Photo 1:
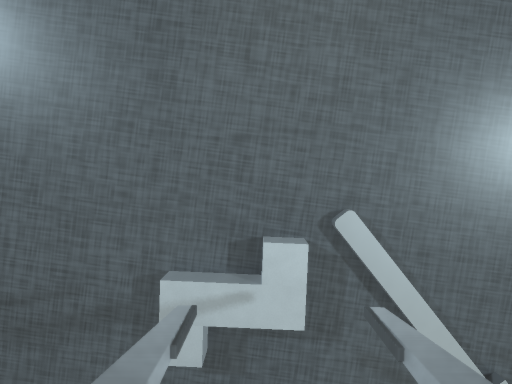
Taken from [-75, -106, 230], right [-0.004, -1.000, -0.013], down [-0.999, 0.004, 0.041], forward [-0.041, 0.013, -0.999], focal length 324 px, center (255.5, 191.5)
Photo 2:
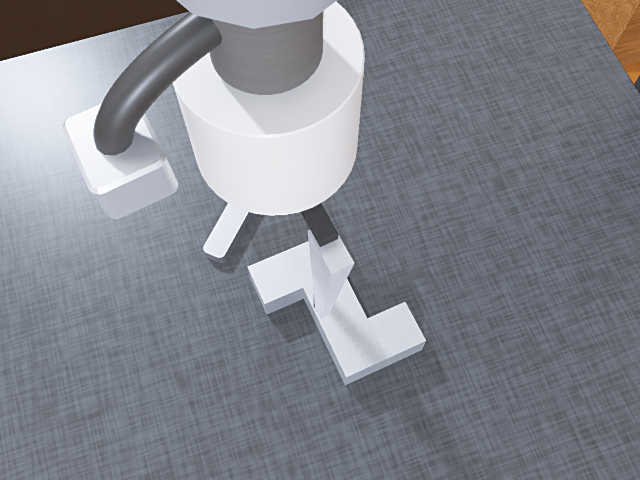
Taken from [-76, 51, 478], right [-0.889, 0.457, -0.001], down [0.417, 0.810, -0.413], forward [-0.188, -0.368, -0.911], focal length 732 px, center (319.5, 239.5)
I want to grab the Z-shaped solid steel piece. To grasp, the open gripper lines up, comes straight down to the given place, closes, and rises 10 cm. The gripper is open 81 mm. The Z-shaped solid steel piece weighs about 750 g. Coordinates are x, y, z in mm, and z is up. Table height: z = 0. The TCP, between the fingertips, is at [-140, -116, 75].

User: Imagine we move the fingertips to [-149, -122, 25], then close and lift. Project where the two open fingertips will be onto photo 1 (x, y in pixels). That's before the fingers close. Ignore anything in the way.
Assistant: [222, 293] and [348, 294]

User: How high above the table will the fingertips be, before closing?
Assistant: 25 mm

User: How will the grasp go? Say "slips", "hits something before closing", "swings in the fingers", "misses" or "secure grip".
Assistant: misses

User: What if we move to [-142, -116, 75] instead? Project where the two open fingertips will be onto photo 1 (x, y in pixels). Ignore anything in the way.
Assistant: [197, 314] and [363, 316]

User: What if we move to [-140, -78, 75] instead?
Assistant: [120, 309] and [286, 311]
